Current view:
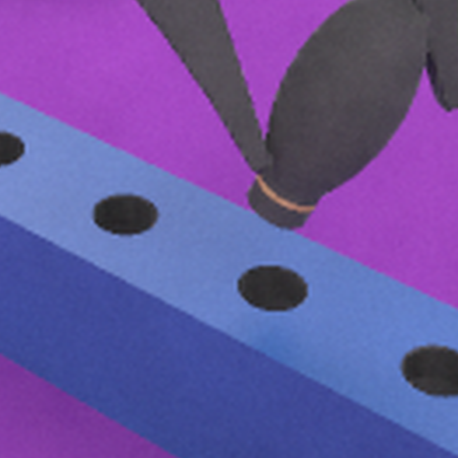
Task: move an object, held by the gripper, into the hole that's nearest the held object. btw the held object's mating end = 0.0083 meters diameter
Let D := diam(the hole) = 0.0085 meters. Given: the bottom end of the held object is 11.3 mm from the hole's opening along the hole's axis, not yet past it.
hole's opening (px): (272, 287)
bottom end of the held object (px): (275, 208)
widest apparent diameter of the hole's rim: 66 px
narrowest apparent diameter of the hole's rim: 43 px
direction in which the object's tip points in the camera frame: [-0.38, 0.77, 0.51]
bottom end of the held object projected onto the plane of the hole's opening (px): (268, 277)
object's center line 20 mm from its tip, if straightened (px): (288, 77)
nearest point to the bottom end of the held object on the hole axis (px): (279, 219)

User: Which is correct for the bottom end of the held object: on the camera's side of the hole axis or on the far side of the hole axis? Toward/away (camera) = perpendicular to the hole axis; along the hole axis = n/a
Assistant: far side

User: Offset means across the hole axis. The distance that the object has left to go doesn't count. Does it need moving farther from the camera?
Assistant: No.

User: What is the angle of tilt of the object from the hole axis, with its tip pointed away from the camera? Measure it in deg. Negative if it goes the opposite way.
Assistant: -6

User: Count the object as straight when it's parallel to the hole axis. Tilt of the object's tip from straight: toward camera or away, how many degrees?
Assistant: Toward, 6°

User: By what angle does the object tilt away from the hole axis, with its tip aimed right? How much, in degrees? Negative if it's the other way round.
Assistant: -22

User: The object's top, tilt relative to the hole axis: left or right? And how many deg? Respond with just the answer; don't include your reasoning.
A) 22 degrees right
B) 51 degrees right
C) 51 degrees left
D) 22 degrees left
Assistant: A
